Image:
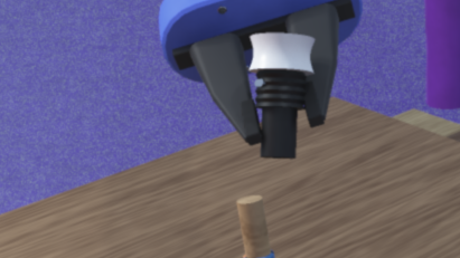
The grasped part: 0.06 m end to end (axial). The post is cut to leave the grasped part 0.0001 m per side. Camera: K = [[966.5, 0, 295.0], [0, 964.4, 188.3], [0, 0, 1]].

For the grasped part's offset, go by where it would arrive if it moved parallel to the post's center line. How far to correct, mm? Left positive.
17.5 mm
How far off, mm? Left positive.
-17.5 mm
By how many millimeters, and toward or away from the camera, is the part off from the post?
7.5 mm toward the camera.
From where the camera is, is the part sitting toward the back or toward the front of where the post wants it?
front
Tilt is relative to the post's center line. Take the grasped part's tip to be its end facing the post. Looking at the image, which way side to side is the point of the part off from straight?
Left
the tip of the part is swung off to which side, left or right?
left
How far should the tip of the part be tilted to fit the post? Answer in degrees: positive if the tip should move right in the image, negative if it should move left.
+11.3°
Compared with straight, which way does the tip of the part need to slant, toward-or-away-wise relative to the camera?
Away from the camera
